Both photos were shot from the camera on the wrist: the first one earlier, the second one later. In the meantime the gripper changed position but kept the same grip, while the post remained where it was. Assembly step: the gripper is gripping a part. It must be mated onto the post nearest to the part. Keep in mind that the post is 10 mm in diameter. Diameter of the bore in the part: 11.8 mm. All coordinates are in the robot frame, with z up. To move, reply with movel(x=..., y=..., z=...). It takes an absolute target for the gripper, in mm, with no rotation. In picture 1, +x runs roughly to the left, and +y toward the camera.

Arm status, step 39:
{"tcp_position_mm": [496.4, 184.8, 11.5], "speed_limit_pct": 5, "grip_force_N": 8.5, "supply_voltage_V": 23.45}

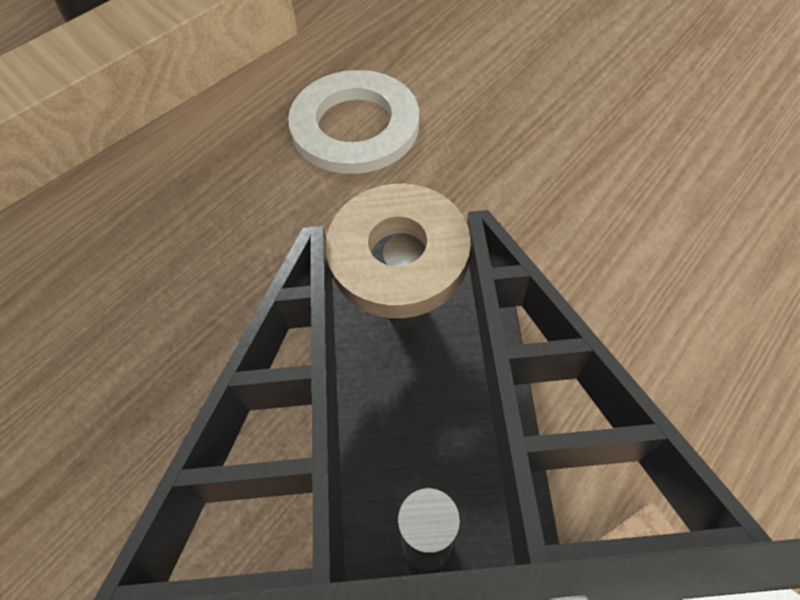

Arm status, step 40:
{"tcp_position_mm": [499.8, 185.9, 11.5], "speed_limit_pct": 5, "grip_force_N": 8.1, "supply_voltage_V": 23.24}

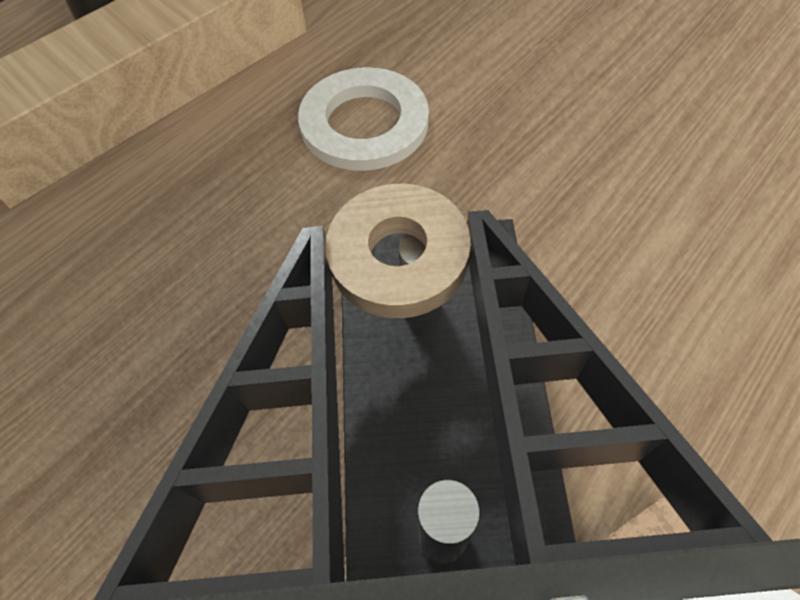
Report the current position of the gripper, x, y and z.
[499.8, 185.9, 11.5]
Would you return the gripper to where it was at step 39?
movel(x=496.4, y=184.8, z=11.5)
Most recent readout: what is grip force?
8.1 N
